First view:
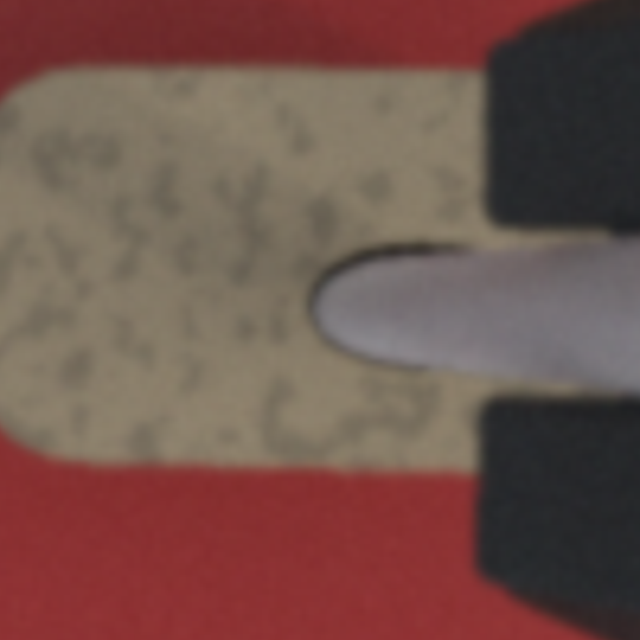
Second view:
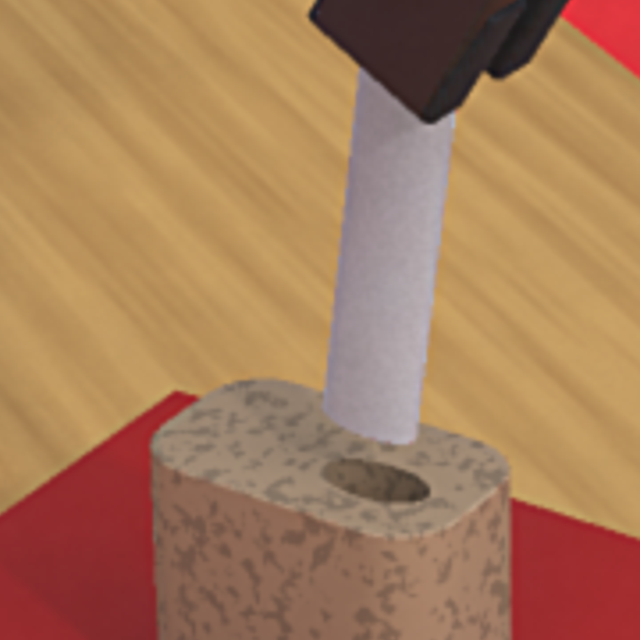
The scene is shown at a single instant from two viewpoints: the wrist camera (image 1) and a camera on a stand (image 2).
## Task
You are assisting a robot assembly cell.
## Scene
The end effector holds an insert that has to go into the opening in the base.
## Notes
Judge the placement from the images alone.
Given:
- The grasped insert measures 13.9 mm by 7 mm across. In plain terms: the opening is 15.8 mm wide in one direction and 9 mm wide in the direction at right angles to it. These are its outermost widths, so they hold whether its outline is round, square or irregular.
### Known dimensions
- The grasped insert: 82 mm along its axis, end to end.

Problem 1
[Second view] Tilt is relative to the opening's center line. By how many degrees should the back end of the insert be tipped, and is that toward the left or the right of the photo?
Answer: 6°, toward the left.
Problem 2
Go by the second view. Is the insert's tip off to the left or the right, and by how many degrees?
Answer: The left, 6°
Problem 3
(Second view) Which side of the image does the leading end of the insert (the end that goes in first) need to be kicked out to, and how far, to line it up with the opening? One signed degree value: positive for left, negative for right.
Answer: -6°
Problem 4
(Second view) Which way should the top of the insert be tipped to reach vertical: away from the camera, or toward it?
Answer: away
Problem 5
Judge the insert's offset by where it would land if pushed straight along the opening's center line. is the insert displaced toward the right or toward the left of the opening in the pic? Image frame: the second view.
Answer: toward the left
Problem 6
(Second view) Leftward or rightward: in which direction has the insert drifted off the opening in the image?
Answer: Leftward
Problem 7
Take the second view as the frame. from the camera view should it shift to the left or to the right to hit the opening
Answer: to the right
